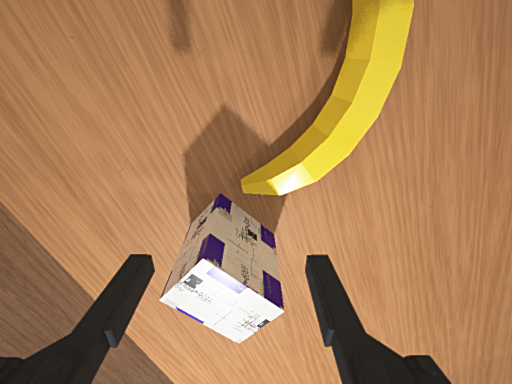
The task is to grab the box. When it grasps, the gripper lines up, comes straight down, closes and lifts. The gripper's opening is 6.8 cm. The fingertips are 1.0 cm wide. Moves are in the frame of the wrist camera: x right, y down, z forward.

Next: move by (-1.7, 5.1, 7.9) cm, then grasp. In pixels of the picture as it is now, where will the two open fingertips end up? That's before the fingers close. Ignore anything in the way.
(174, 298) and (262, 298)

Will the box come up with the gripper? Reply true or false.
false

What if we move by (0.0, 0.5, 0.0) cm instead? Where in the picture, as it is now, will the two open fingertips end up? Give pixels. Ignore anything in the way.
(153, 274) and (305, 274)

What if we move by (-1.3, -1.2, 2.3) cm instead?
(146, 227) and (272, 227)
